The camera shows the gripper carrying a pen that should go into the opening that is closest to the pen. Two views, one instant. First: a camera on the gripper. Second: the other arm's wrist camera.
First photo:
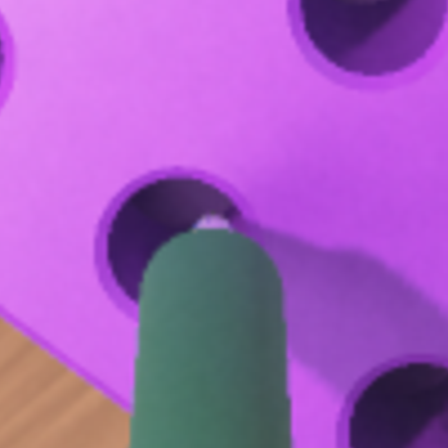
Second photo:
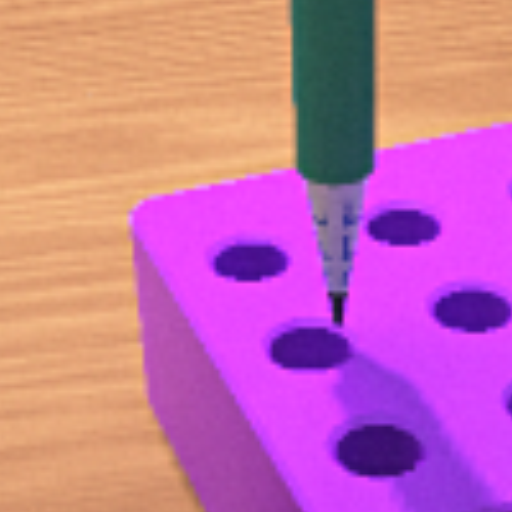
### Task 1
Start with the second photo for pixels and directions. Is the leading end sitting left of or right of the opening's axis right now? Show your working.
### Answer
Leading end at (338, 325), opening at (310, 343)
Gap along the axis ≈ 1.7 mm
Pushed straight in, it lands at (338, 337)
Its miss has a component of 28.7 px right
Scale that way ≈ 9.06 px/mm
Offset = 28.7 / 9.06 = 3.2 mm
=> Right
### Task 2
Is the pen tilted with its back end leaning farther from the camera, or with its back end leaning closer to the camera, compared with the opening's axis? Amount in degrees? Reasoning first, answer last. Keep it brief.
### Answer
If it were straight, the pen would be seen about 56° from end-on
It's seen about 56° from end-on
Its back end leans 56 - 56 = 0°
=> 0°
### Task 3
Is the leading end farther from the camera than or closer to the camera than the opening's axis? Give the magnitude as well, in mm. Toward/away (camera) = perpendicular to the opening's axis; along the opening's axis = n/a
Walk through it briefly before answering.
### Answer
The second photo: leading end at (338, 325), opening at (310, 343)
The first photo: leading end at (212, 217), opening at (178, 250)
Let g be the gap along the axis, d the offset away from the second photo's camera, and s the offset to the right in the second photo
s ≈ 3.2 mm
In the second photo it looks 2.0 mm out along the axis: 0.82 g + 0.57 d - 0.01 s = 2.0
In the first photo it looks -2.2 mm out along the axis: 0.24 g - 0.81 d - 0.54 s = -2.2
Solving: g = 1.7 mm, d = 1.1 mm
=> Farther, 1.1 mm
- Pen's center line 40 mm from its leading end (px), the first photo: (211, 394)
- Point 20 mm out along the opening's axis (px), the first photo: (175, 333)
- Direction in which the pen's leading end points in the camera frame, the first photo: [0.03, -0.36, 0.93]
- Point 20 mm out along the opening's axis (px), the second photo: (305, 184)
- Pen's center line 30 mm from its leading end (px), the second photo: (334, 75)
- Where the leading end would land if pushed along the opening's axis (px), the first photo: (212, 211)
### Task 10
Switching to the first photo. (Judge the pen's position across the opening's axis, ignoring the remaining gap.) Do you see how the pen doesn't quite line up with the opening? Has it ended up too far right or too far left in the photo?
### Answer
It's ended up too far right.
